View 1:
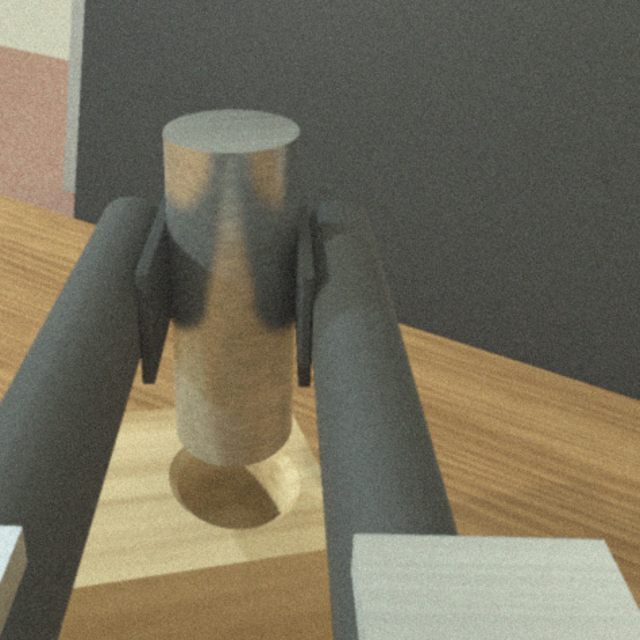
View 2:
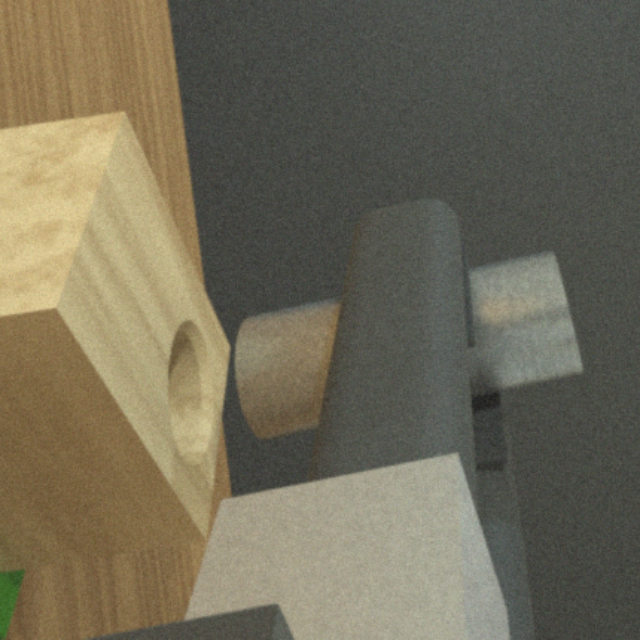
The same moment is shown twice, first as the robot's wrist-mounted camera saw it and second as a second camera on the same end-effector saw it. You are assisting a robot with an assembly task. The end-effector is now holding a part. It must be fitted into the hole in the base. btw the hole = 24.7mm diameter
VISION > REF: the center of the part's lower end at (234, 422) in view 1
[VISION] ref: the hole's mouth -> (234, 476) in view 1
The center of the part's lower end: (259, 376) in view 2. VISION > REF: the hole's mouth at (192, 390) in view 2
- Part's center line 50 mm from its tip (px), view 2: (495, 326)
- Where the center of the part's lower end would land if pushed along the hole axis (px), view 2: (189, 387)
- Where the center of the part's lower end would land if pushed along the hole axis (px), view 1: (226, 479)
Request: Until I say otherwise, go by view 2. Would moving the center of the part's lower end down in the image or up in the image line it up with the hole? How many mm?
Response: Down, 1 mm
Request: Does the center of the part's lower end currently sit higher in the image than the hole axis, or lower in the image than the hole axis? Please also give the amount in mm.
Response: Higher, 1 mm
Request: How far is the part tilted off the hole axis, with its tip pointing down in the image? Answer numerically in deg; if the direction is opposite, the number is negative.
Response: 3
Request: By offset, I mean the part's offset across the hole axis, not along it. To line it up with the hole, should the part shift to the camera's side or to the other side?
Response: the other side
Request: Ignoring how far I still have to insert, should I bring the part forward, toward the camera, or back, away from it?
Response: I should bring it back.
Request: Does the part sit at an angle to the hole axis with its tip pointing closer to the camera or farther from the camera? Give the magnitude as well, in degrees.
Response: Farther, 7 degrees
